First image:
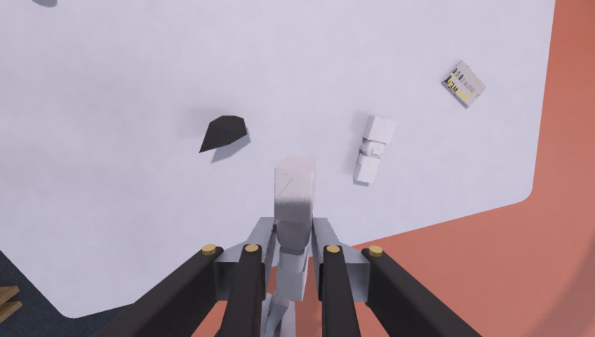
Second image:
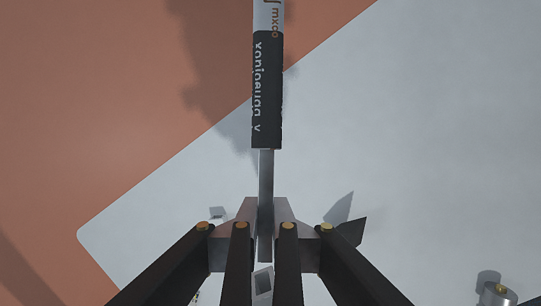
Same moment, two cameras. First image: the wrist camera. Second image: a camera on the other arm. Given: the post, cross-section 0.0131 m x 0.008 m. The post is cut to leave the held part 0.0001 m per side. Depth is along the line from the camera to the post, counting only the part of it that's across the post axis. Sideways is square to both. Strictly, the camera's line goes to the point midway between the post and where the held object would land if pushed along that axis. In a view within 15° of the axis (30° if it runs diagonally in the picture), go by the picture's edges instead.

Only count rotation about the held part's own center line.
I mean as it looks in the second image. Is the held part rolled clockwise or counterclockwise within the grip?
counterclockwise
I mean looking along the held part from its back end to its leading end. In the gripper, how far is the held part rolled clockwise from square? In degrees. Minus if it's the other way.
10
